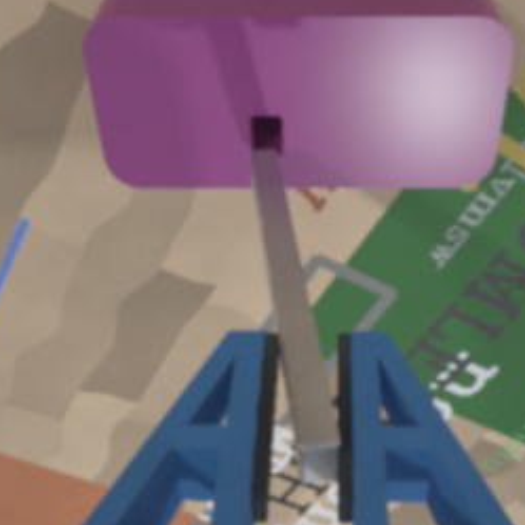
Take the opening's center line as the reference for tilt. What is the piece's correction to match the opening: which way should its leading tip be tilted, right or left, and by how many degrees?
Right, 7 degrees
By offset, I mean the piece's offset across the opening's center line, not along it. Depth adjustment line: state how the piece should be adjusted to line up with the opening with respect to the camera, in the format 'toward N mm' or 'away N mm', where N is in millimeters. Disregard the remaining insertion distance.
toward 2 mm
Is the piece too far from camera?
Yes
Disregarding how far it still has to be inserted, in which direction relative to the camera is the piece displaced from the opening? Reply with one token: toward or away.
away
